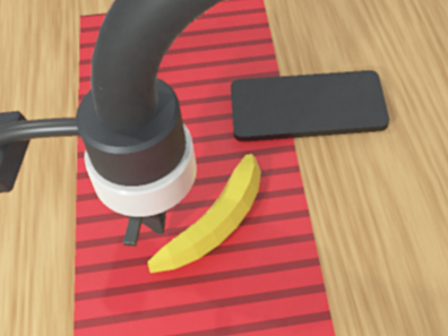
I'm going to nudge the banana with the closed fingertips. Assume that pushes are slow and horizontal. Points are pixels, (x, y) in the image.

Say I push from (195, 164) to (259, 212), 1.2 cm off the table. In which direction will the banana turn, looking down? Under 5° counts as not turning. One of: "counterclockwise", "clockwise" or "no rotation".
clockwise
